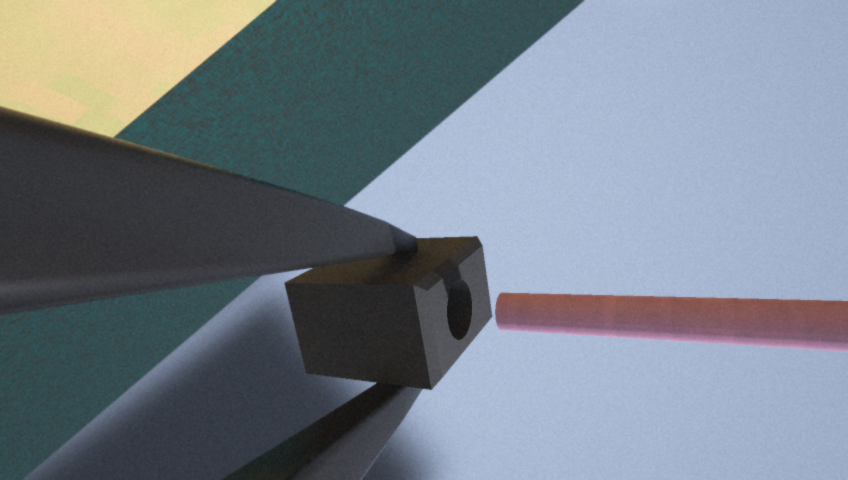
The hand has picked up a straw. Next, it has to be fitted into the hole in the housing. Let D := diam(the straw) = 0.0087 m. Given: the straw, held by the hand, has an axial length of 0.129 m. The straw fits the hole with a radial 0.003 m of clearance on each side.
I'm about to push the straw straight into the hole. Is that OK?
Yes. It's lined up and straight, so guide it straight in.
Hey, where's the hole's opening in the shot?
[460, 309]
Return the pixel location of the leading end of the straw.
[501, 311]
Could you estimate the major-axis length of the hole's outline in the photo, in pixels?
61 px
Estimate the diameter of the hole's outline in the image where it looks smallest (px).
25 px
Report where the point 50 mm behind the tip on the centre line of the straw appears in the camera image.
[759, 322]
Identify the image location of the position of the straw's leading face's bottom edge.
[501, 330]
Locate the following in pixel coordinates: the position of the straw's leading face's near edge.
[495, 310]
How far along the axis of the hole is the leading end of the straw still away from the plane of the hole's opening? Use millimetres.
10.6 mm
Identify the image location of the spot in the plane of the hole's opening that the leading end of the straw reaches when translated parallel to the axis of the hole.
[460, 309]
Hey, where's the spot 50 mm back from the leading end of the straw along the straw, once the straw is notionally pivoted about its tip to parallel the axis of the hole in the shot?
[759, 322]
